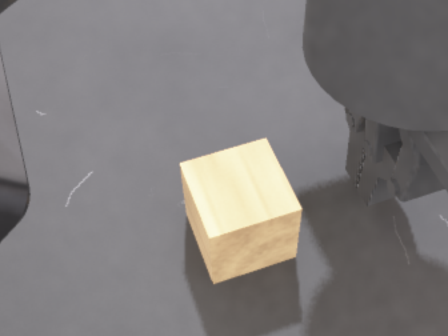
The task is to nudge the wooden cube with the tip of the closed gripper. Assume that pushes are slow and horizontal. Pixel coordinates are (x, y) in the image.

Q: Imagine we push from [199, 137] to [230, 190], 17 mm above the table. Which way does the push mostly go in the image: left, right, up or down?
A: down

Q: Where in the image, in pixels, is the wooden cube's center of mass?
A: [239, 211]

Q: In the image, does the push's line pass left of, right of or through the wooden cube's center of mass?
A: Through it

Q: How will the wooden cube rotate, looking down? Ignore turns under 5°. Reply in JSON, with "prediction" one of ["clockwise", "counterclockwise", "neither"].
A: {"prediction": "neither"}
